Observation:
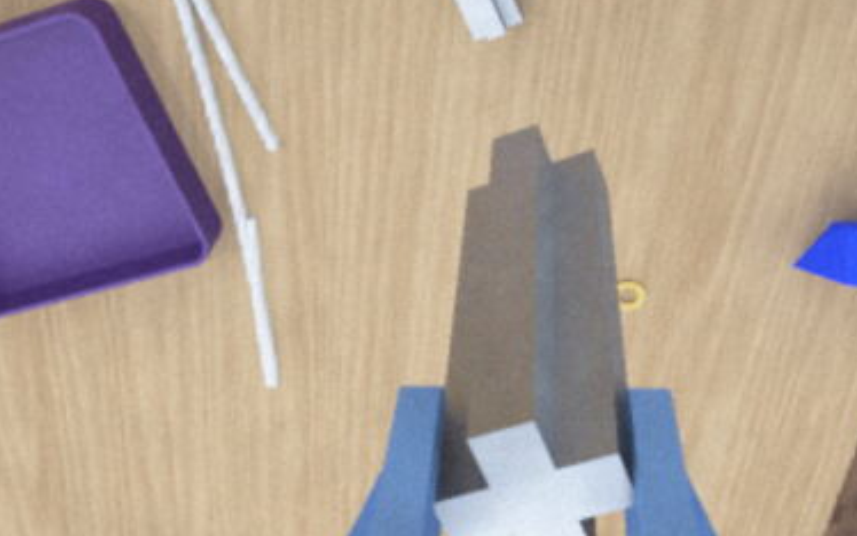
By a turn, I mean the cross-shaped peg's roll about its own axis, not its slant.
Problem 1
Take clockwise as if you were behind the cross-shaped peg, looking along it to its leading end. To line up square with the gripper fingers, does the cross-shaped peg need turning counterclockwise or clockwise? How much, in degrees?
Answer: clockwise, 20°
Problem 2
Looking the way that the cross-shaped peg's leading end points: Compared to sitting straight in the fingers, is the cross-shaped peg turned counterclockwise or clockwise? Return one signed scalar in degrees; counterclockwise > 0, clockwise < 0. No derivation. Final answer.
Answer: 20
